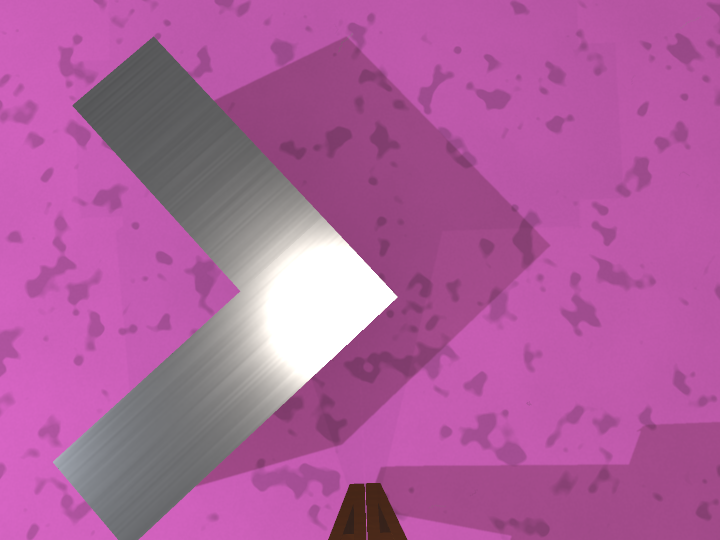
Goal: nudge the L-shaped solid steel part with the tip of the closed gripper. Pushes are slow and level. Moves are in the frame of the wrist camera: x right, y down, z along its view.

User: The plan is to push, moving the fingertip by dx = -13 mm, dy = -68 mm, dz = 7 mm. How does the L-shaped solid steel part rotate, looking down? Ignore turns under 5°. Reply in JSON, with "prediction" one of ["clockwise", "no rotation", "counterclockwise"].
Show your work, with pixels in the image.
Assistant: The push goes from [365, 500] to [315, 232].
In the image, it goes mostly up.
The center of mass is at [235, 288]. Projected to the push's height, it's at [246, 290].
The push's line passes right of the center of mass.
Pushing up, right of the center of mass, turns it counterclockwise.
Answer: {"prediction": "counterclockwise"}
